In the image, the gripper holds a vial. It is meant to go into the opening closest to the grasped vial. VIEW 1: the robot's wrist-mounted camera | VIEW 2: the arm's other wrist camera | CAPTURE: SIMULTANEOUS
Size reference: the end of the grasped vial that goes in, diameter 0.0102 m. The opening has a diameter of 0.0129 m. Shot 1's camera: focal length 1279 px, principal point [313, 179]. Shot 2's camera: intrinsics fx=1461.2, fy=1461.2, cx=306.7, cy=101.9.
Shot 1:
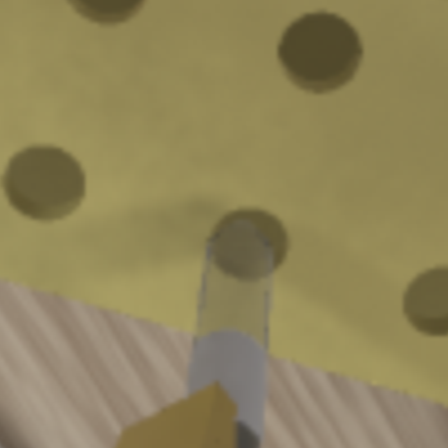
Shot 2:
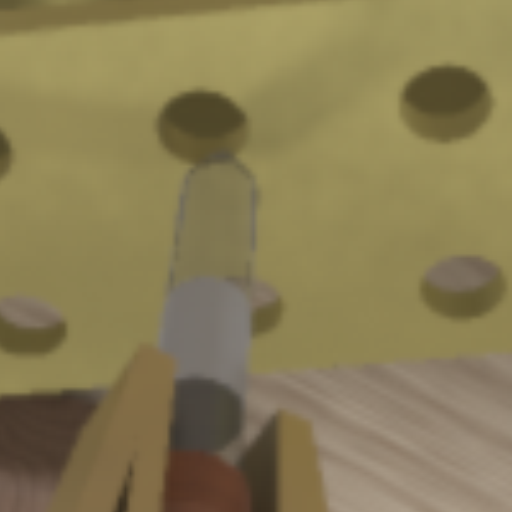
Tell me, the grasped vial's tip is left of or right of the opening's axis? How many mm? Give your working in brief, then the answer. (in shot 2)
Tip at [223, 157], opening at [202, 128]
Gap along the axis ≈ 2.3 mm
Pushed straight in, it lands at [224, 148]
Its miss has a component of 23.5 px right
Scale that way ≈ 7.17 px/mm
Offset = 23.5 / 7.17 = 3.3 mm
Final answer: Right, 3.3 mm

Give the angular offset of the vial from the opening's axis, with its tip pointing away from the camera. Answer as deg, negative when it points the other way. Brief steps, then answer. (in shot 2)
If it were straight, the vial would be seen about 37° from end-on
It's seen about 30° from end-on
Its back end leans 37 - 30 = 7° toward the camera, so its tip points away from the camera
Final answer: +7

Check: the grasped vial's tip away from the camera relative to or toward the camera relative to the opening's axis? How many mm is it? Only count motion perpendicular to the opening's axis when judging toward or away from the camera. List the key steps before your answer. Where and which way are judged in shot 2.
Shot 2: tip at [223, 157], opening at [202, 128]
Shot 1: tip at [242, 225], opening at [248, 244]
Let g be the gap along the axis, d the offset away from shot 2's camera, and s the offset to the right in shot 2
s ≈ 3.3 mm
In shot 2 it looks 3.7 mm out along the axis: 0.59 g + 0.81 d - 0.01 s = 3.7
In shot 1 it looks -3.0 mm out along the axis: 0.41 g - 0.73 d - 0.55 s = -3.0
Solving: g = 2.3 mm, d = 2.9 mm
Final answer: Away, 2.9 mm
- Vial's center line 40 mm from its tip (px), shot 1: [227, 376]
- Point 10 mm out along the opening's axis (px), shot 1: [250, 271]
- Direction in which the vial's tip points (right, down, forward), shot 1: [0.00, -0.46, 0.89]
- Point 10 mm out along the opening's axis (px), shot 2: [197, 172]
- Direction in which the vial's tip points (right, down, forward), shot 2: [0.00, -0.46, 0.89]
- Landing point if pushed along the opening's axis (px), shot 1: [242, 220]

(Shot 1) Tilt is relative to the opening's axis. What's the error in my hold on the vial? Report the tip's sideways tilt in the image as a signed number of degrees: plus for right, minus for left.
4°

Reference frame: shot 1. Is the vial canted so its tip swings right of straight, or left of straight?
Right

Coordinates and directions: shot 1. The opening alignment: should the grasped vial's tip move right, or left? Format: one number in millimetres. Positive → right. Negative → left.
+0.9
